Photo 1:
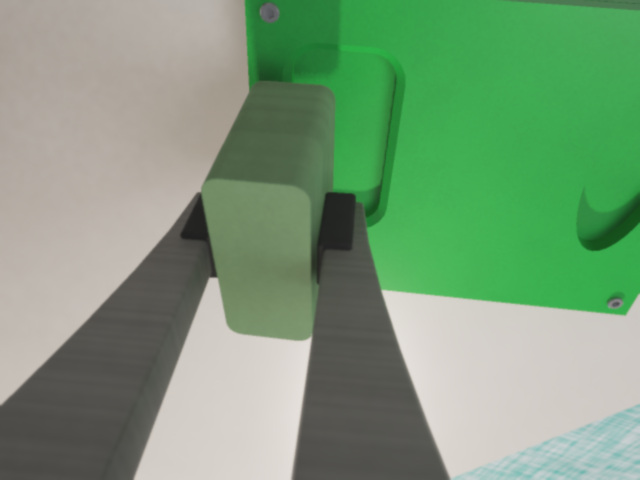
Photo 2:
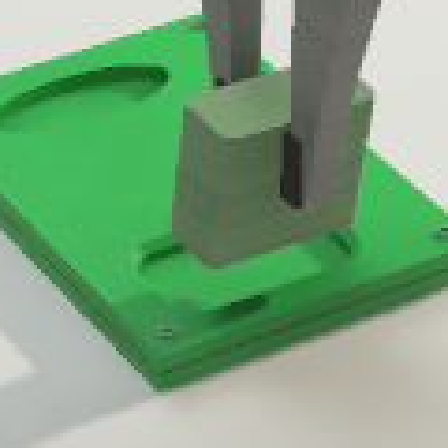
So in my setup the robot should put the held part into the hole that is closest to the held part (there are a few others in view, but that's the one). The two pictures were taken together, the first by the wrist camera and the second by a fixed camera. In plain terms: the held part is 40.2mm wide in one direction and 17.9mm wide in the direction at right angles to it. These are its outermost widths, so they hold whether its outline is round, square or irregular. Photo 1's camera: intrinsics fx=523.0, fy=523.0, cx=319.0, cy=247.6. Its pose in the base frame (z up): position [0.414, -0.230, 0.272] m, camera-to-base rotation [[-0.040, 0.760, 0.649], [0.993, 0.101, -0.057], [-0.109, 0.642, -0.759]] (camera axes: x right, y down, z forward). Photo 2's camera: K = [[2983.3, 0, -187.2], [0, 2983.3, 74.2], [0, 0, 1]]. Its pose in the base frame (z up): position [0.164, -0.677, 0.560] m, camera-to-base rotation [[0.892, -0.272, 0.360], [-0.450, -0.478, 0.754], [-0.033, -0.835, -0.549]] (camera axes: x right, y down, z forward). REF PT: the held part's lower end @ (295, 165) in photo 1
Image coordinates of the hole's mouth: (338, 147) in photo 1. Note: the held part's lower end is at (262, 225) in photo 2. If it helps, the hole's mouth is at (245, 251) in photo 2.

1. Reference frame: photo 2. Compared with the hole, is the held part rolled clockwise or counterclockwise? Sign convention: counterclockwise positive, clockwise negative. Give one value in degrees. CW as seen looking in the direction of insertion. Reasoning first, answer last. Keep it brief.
Across its leading end, its midline runs from (186, 249) to (336, 202)
Matched to the hole, that would run from (184, 248) to (337, 203)
So it's rolled about 2° counterclockwise
Final answer: 2
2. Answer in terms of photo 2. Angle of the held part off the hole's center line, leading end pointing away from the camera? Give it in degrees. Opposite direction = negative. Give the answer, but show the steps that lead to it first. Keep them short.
If it were straight, the held part would be seen about 54° from end-on
It's seen about 55° from end-on
Its tail end leans 55 - 54 = 1° away from the camera, so its leading end points toward the camera
Final answer: -1
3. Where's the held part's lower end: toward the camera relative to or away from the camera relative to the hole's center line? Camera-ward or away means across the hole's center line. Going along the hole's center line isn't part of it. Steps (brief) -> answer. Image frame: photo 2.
Photo 2: leading end at (262, 225), hole at (245, 251)
Photo 1: leading end at (295, 165), hole at (338, 147)
Let g be the gap along the axis, d the offset away from photo 2's camera, and s the offset to the right in photo 2
s ≈ 3.5 mm
In photo 2 it looks 6.0 mm out along the axis: 0.8 g + 0.6 d = 6.0
In photo 1 it looks -9.2 mm across the axis (right is positive): 0.86 d - 0.52 s = -9.2
Solving: g = 13.9 mm, d = -8.6 mm
Final answer: Toward
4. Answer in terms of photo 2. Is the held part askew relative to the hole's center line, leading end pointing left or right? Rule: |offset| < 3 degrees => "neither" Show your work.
Leading end at (262, 225)
30 mm back along its center line: (278, 112)
If it were straight, that would be at (269, 112)
The difference has a component of 9.3 px right
At about 4.74 px/mm, that's 9.3 / 4.74 = 2.0 mm
Its tail end leans asin(2.0 / 30) = 4° that way, so its leading end points left
Final answer: Left
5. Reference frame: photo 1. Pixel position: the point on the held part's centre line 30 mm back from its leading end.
(267, 256)
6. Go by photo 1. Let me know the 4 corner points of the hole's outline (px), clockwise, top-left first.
(291, 49), (400, 58), (376, 225), (290, 217)
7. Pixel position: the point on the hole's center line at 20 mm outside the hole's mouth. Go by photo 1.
(331, 192)
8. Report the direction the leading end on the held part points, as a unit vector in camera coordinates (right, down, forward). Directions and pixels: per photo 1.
[0.14, -0.68, 0.72]
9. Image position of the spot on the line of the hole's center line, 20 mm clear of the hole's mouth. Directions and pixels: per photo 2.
(249, 179)
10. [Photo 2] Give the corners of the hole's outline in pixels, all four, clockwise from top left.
(127, 254), (300, 194), (362, 249), (186, 312)
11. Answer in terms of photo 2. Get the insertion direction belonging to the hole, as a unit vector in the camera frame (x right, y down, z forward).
[0.03, 0.84, 0.55]
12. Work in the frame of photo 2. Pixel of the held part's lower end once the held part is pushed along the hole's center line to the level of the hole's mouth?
(259, 276)
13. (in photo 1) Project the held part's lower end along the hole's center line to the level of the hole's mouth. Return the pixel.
(303, 136)
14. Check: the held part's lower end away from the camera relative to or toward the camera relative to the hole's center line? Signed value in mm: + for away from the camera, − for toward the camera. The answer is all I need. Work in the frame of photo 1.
-0.9
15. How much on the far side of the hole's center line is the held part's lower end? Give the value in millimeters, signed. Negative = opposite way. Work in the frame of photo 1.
-0.9
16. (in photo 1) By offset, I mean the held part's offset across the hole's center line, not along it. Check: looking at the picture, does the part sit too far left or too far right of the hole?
Too far left
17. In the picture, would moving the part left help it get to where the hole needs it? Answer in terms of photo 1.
No
